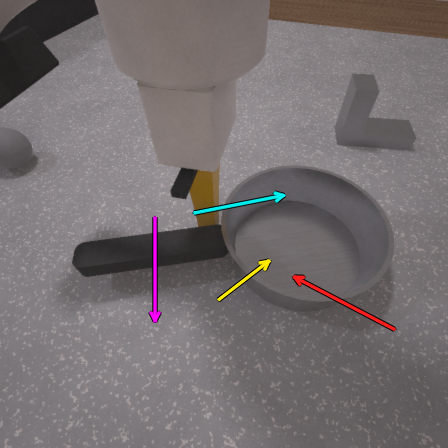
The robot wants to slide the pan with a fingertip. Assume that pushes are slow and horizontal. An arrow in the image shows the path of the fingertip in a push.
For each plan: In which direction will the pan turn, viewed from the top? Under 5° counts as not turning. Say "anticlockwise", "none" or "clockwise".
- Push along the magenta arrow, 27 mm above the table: anticlockwise
